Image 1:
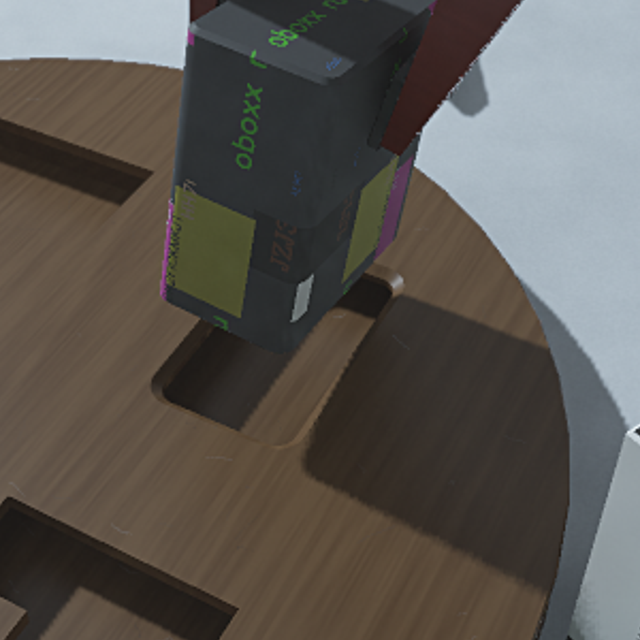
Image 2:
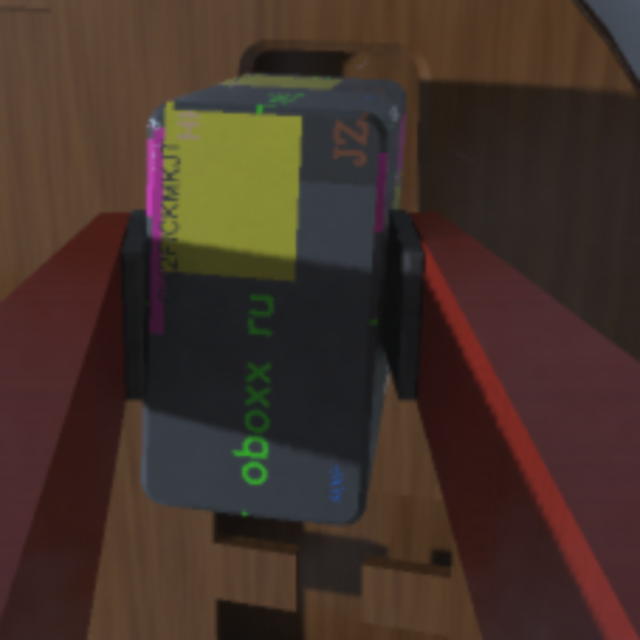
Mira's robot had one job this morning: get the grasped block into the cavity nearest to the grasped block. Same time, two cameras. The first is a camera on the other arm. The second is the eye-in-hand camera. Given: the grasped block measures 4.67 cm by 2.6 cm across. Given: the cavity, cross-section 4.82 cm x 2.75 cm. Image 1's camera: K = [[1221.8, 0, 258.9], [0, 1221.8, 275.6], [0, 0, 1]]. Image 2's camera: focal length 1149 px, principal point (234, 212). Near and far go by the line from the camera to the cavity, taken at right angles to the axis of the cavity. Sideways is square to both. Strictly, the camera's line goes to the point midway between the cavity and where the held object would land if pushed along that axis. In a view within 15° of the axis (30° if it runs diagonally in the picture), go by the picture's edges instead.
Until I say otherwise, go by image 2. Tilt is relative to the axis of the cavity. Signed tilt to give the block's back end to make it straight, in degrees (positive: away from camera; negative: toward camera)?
+11°
